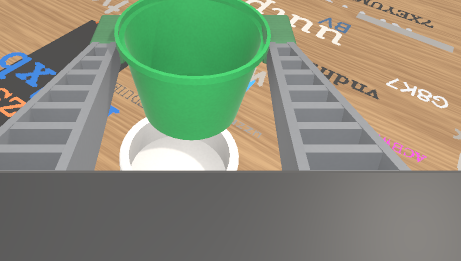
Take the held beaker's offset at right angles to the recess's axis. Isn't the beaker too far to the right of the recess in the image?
Yes
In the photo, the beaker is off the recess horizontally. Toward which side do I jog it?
The left side
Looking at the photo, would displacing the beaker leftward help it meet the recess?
Yes
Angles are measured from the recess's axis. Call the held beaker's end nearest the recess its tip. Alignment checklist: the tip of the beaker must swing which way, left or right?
left
